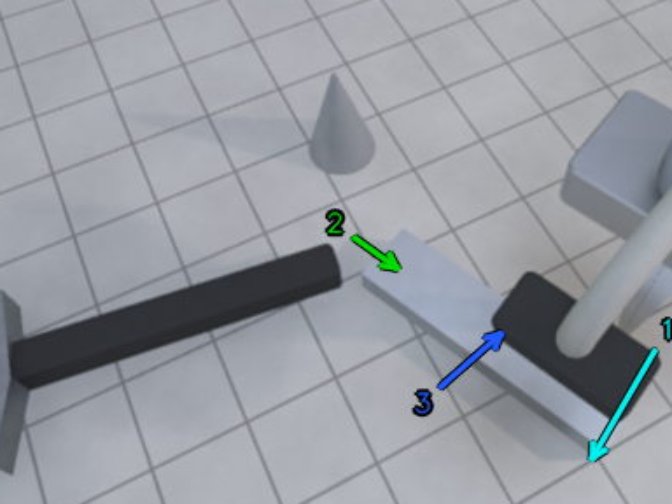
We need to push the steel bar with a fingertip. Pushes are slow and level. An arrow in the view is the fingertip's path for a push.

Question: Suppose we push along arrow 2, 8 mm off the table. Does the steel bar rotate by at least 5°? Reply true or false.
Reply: false
